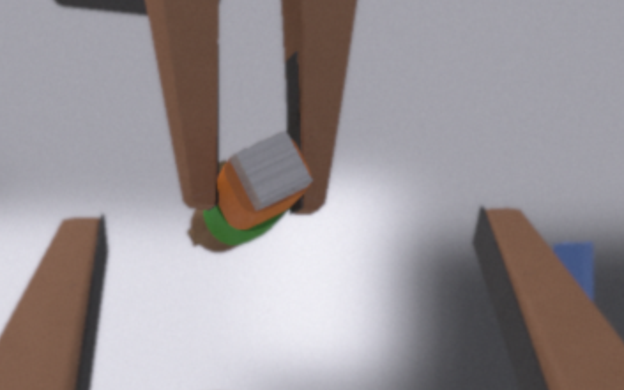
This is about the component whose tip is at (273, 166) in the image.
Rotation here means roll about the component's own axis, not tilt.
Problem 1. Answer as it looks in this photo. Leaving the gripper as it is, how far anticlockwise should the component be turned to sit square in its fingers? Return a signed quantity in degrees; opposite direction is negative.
-27
